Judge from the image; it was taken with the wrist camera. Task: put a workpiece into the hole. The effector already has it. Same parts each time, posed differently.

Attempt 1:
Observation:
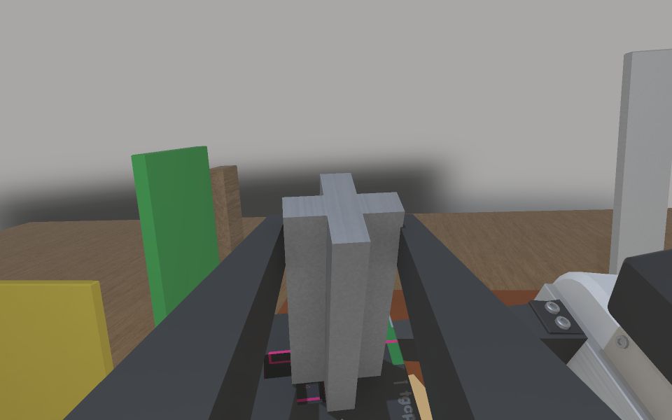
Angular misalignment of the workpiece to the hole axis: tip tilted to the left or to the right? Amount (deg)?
0.0°
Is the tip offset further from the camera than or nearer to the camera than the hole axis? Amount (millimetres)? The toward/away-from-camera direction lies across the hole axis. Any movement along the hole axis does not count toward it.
Nearer, 3 mm
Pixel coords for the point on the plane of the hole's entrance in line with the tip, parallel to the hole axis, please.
(335, 370)
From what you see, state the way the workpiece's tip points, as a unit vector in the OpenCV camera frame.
[-0.03, 0.81, 0.58]

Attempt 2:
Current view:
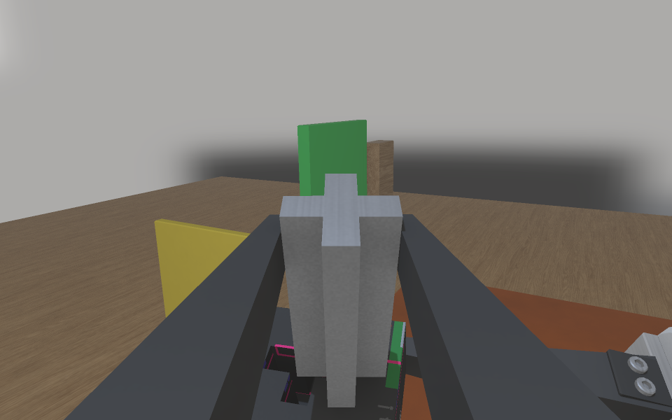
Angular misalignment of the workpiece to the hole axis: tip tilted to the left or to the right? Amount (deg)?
Left, 5.3°
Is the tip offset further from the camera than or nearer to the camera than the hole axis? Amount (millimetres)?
Nearer, 6 mm
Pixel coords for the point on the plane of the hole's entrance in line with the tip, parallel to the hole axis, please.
(342, 371)
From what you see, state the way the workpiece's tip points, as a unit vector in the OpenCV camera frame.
[0.01, 0.80, 0.60]

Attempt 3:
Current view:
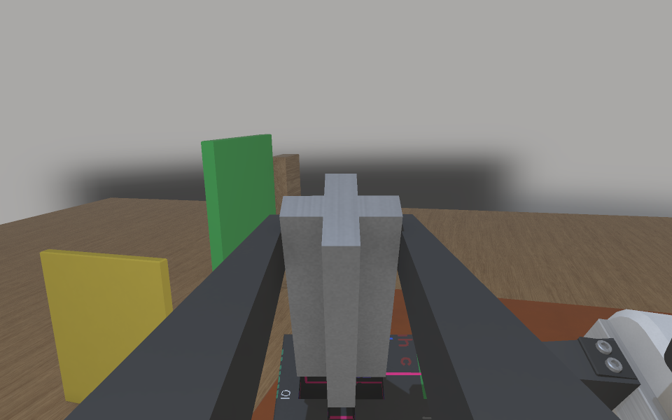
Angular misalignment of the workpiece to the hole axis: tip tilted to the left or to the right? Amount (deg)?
0.0°
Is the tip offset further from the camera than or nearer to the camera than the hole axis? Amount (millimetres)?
0 mm
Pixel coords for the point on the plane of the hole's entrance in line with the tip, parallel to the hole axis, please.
(341, 386)
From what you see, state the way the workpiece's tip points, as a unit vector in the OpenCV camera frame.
[0.01, 0.80, 0.60]

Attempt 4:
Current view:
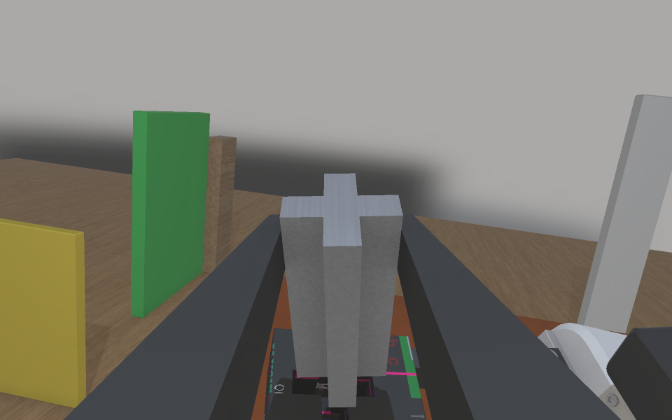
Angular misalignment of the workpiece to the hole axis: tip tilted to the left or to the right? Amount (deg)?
Right, 10.3°
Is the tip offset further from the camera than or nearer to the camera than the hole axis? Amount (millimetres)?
Nearer, 2 mm
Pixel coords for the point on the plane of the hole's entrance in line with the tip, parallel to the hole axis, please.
(333, 389)
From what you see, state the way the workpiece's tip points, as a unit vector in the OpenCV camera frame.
[0.01, 0.80, 0.60]

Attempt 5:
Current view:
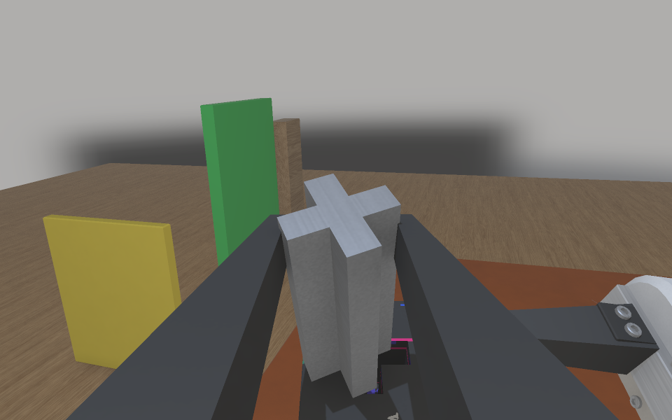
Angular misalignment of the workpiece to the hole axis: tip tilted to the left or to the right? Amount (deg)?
Right, 2.1°
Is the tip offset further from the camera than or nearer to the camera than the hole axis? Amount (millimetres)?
Nearer, 3 mm
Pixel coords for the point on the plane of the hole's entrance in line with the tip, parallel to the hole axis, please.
(347, 359)
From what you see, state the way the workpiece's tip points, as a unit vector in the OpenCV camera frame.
[0.04, 0.75, 0.66]

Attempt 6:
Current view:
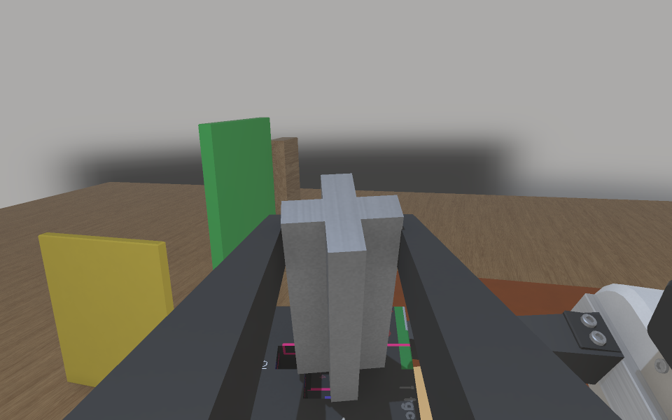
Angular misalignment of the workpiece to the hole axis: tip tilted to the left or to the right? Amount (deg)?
Left, 0.3°
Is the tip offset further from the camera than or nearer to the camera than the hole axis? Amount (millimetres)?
Nearer, 3 mm
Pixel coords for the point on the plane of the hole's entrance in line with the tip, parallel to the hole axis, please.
(340, 364)
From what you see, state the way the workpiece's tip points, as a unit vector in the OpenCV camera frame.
[0.00, 0.77, 0.64]

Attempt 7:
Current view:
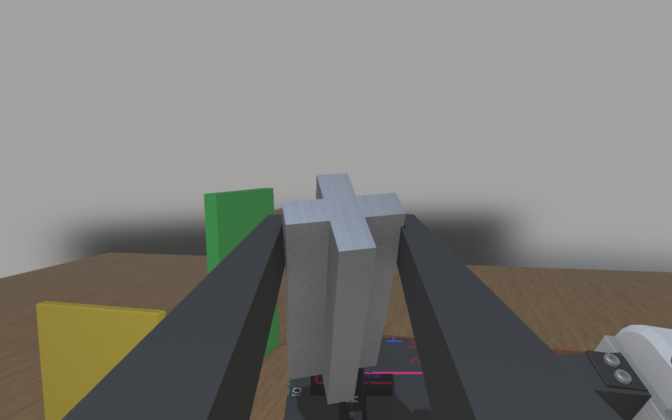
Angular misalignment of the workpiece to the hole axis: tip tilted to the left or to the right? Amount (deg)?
Left, 3.3°
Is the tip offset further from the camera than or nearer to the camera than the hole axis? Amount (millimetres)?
Nearer, 1 mm
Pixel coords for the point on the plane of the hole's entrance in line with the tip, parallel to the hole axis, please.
(332, 386)
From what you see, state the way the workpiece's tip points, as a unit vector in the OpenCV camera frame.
[-0.05, 0.78, 0.63]
